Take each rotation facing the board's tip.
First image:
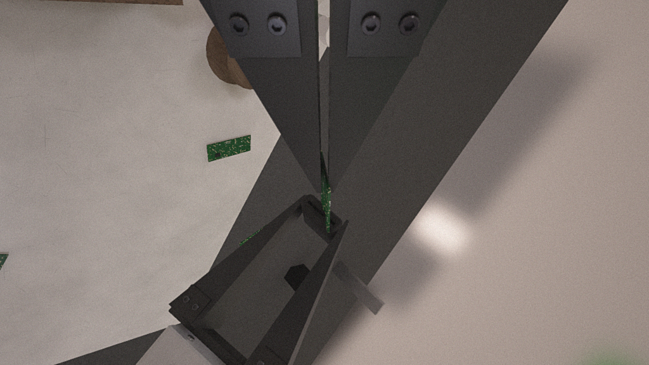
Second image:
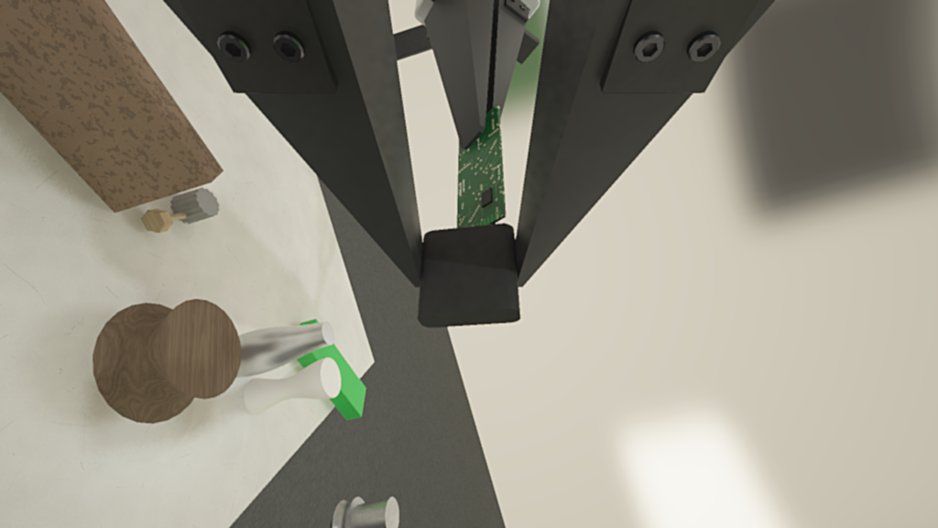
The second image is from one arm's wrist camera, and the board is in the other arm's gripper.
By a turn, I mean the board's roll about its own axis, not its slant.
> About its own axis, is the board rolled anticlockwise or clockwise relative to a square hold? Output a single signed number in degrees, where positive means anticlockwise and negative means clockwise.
-10
